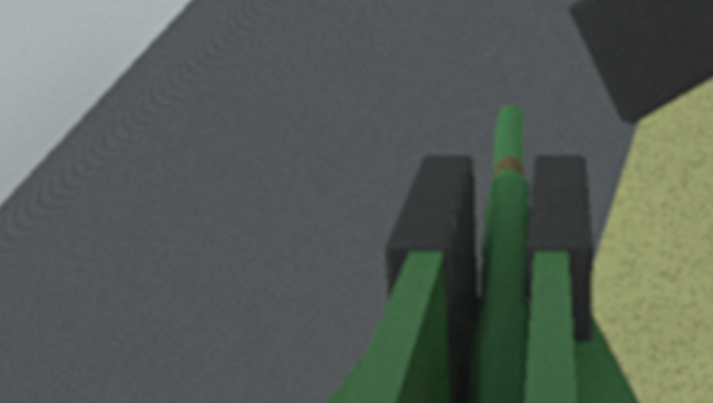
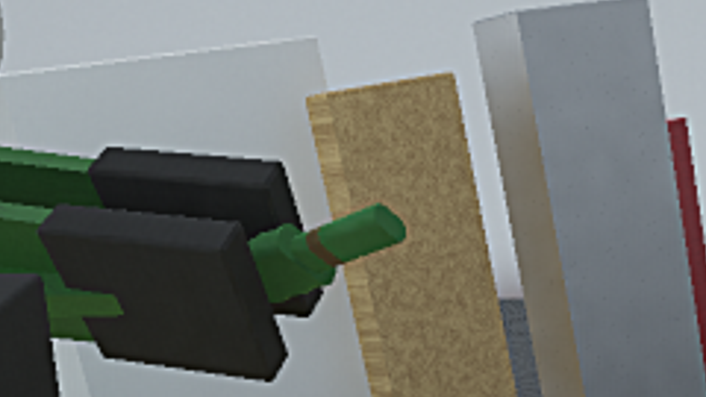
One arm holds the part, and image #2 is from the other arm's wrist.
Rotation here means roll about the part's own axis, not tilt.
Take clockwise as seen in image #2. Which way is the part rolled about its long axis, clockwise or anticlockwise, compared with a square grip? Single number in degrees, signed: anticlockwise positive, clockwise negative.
13

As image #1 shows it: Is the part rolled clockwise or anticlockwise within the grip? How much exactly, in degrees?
clockwise, 13°

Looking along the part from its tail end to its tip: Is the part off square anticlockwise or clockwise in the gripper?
clockwise

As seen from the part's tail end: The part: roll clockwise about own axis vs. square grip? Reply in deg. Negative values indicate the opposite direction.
13

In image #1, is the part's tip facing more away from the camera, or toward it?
away
